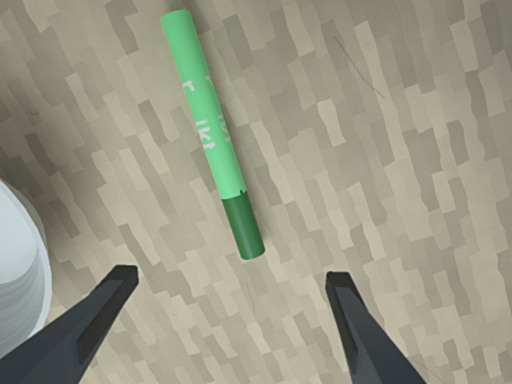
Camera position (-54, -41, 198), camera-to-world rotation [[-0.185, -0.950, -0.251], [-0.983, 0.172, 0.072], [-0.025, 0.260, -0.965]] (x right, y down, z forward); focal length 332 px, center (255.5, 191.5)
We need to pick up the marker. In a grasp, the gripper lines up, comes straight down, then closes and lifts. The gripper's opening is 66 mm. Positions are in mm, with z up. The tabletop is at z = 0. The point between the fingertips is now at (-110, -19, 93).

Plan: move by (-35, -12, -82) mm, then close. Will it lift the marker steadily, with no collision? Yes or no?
No
